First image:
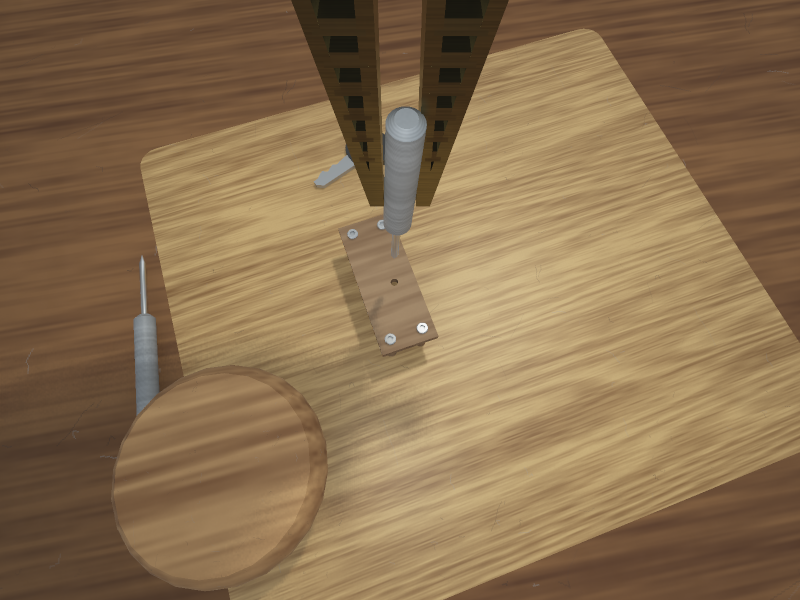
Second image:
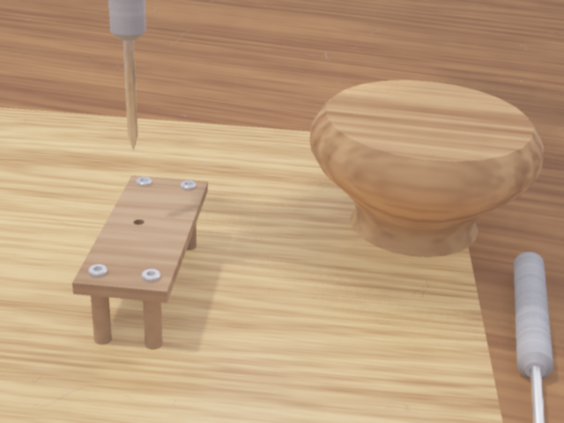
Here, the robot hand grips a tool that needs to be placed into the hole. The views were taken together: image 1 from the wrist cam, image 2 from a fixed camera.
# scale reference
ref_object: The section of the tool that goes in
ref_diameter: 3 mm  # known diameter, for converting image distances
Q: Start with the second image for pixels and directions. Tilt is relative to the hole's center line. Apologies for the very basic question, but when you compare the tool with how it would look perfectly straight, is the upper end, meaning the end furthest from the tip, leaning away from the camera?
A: Yes

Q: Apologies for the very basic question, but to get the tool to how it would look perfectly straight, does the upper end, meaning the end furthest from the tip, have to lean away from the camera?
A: No

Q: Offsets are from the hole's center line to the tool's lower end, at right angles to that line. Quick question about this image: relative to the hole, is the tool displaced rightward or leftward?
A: It's displaced leftward.

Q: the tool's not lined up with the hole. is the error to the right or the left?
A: to the left
